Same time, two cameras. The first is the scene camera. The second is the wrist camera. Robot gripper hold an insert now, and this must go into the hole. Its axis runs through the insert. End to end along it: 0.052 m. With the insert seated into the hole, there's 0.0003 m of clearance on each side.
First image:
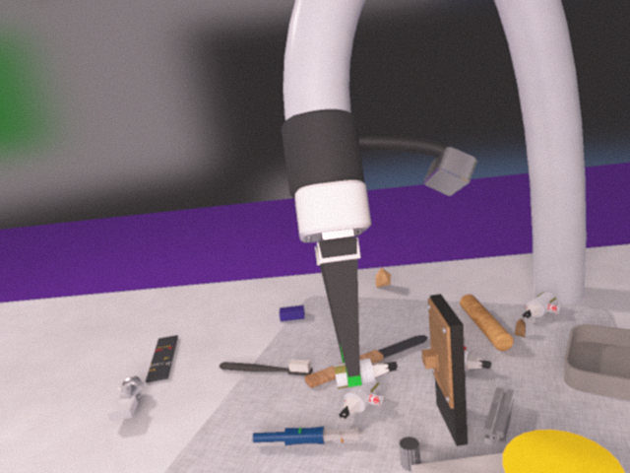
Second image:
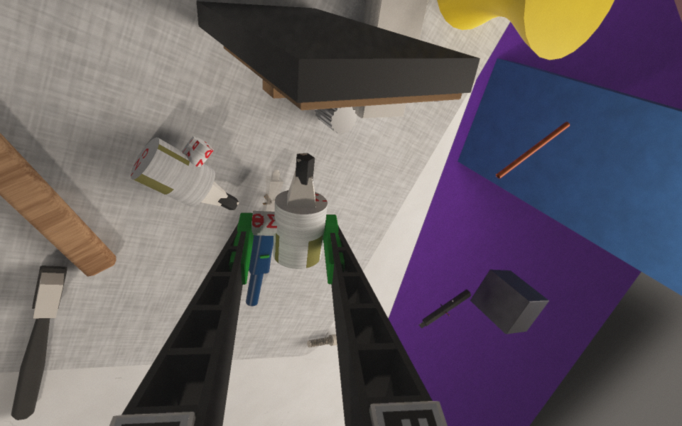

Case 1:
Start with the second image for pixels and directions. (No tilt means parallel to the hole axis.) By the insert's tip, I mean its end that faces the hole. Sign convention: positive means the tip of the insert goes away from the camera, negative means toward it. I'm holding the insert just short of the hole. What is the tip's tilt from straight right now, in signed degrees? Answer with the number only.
-2
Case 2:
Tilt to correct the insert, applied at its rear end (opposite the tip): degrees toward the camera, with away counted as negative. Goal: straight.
2°
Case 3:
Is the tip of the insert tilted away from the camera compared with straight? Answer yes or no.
no
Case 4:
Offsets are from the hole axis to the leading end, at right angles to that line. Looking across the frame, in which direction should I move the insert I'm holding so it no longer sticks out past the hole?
To the left.
